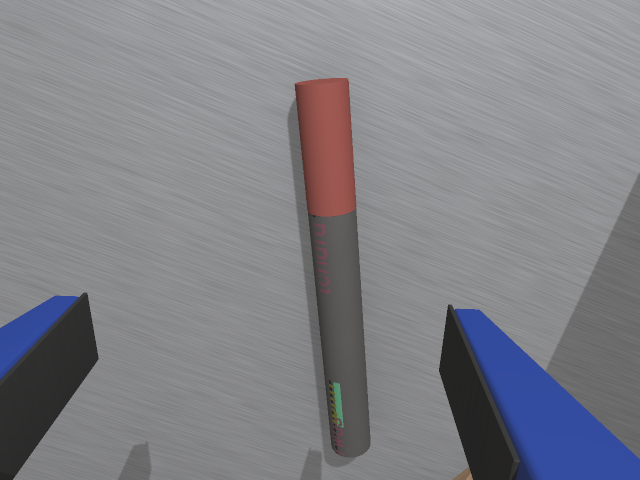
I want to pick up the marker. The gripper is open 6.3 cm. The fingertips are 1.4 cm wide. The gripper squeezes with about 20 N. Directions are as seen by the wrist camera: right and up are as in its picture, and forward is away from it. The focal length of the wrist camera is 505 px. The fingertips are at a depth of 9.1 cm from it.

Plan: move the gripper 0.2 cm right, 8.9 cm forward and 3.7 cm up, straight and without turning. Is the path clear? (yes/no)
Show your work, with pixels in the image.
Path of the gripper's tip: (267, 332) to (299, 183)
Height above the table: 8.8 cm to -0.8 cm
After 8.9 cm, a finger hits the table at (392, 172).
Answer: no

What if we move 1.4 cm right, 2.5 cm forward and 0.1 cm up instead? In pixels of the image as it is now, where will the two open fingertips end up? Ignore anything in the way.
(204, 305) and (479, 314)
